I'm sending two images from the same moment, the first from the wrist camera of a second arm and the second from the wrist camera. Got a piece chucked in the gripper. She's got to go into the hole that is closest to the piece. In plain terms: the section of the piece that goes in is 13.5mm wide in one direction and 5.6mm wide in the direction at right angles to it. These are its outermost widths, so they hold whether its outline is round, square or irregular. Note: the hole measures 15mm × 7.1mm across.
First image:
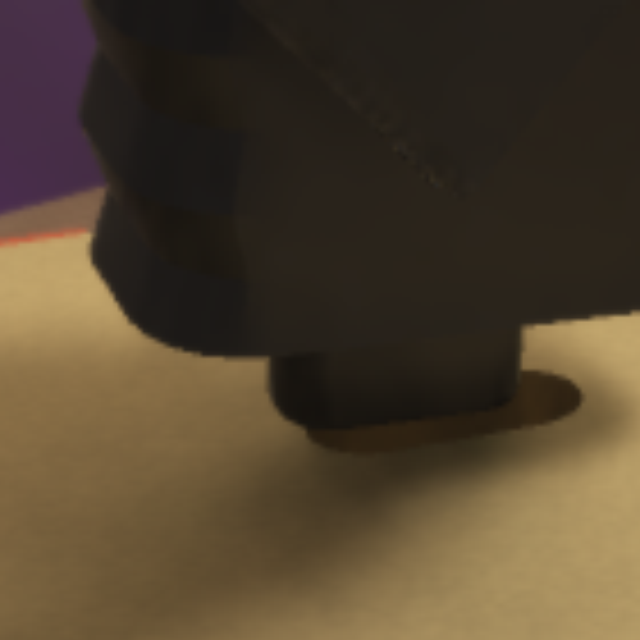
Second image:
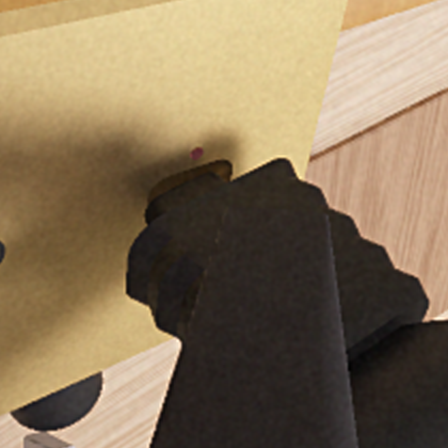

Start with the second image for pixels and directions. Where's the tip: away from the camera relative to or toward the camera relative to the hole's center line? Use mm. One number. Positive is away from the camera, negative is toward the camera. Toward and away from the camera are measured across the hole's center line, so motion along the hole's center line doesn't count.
-1.5
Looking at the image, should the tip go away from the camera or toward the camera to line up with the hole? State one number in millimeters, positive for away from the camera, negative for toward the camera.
+1.5
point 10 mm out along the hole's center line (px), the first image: (431, 219)
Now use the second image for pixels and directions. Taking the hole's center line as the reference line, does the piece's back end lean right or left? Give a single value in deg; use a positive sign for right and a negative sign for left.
+2
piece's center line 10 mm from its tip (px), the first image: (399, 205)
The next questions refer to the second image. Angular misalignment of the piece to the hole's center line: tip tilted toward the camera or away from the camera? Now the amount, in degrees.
toward, 6°
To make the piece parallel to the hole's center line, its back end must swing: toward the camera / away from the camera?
toward
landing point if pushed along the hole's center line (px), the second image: (176, 191)
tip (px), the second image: (180, 196)
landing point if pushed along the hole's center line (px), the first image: (398, 418)
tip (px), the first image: (396, 397)
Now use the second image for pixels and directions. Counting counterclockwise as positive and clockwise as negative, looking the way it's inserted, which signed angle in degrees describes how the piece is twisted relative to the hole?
4°
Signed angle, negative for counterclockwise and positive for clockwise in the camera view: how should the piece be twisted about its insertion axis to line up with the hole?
4°
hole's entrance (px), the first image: (445, 410)
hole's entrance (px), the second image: (191, 186)
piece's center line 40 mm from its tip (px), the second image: (371, 386)
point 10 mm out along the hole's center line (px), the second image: (230, 228)
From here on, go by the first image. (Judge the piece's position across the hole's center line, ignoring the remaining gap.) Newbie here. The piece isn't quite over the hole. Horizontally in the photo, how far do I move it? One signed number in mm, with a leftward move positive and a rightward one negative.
-2.5 mm
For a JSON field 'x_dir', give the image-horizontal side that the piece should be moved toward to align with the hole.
right
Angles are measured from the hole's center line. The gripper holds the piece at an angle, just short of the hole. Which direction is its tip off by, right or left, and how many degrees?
Left, 5 degrees
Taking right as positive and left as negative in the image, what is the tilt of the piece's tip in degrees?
-5°
